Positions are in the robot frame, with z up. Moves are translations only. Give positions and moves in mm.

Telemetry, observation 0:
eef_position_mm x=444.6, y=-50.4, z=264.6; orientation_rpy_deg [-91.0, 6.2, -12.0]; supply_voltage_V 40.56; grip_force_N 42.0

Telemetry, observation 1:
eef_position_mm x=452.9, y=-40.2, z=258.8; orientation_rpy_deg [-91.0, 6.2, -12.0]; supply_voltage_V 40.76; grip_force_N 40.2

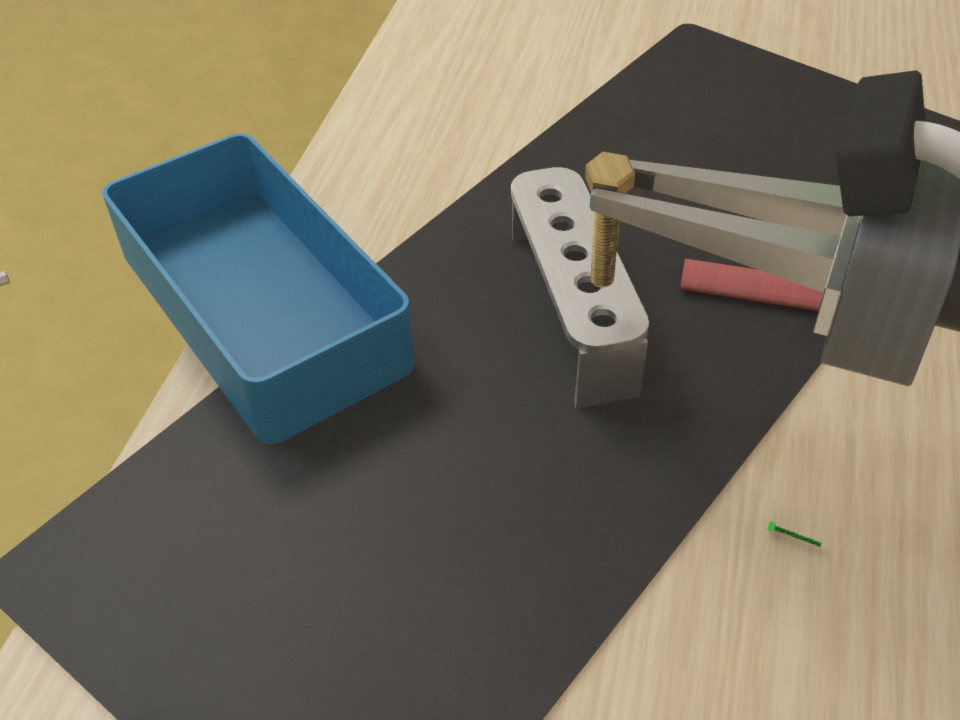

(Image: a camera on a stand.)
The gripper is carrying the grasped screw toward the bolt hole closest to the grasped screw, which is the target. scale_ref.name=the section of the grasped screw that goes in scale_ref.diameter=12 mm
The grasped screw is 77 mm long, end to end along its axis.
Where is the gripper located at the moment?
x=452.9, y=-40.2, z=258.8

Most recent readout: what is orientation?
[-91.0, 6.2, -12.0]

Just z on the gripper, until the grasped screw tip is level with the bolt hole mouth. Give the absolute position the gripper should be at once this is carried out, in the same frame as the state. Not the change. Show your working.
Now at x=452.9, y=-40.2, z=258.8
Move by x=0.0, y=0.0, z=-20.9
x: 452.9 + 0.0 = 452.9
y: -40.2 + 0.0 = -40.2
z: 258.8 - 20.9 = 237.9
=> x=452.9, y=-40.2, z=237.9

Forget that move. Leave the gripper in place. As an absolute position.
x=452.9, y=-40.2, z=258.8
